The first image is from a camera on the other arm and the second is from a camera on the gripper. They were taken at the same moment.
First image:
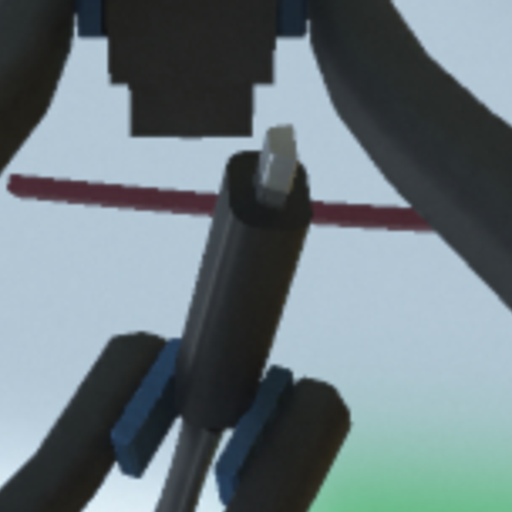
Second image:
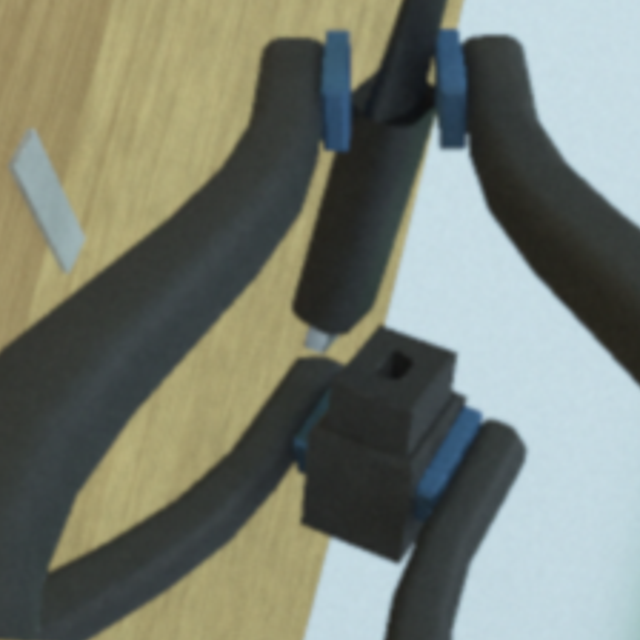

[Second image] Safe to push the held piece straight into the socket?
Not yet. Swing the held piece's tail end 9 deg to the left and 4 deg further from the camera, pivoting on its leading end. Turn it 3 deg anticlockwise, as seen from its tail end. Shift the held piece 8.5 mm to the right. Then push it straight in.
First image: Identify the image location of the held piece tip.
[282, 141]
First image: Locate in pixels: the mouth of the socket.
[191, 91]
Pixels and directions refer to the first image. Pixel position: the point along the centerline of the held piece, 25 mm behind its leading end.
[229, 327]
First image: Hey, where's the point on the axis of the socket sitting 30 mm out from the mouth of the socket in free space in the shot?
[191, 315]
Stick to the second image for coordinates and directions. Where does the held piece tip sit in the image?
[322, 341]
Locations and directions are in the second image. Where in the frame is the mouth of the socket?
[395, 365]
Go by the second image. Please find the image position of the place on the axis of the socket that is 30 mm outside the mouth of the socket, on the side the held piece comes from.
[423, 144]
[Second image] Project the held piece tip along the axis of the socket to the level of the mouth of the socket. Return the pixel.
[320, 359]
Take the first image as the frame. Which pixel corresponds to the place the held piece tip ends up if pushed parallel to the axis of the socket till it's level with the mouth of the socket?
[283, 118]
